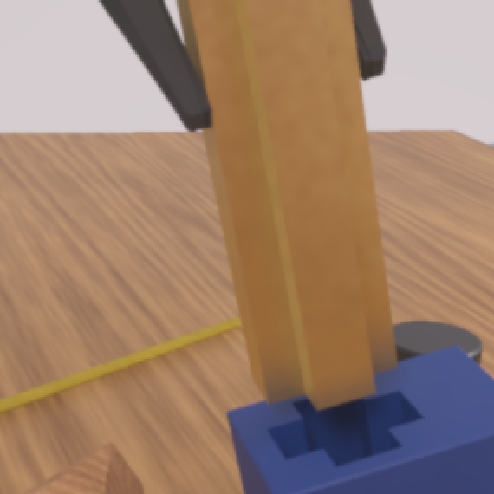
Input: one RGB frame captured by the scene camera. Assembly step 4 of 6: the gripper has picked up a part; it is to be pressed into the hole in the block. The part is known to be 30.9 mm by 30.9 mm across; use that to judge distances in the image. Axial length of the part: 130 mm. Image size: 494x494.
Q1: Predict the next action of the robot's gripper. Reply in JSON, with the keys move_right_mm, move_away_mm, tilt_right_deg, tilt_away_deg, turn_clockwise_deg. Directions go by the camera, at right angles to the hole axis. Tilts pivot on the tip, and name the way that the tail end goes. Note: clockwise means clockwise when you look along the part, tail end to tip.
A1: {"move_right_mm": 2.6, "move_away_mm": -10.9, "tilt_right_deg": 0, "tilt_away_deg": 0, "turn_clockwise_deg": 0}
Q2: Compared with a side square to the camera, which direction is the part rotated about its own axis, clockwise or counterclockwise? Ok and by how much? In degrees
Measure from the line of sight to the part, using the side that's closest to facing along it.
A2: counterclockwise, 14.0 deg
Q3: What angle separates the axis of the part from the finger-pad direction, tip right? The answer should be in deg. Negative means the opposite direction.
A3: -3.9
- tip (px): [324, 373]
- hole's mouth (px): [344, 423]
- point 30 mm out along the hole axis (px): [324, 301]
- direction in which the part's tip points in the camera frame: [0.14, 0.86, 0.49]
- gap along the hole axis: 0.76 cm
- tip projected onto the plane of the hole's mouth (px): [329, 402]
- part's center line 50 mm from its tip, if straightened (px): [289, 161]
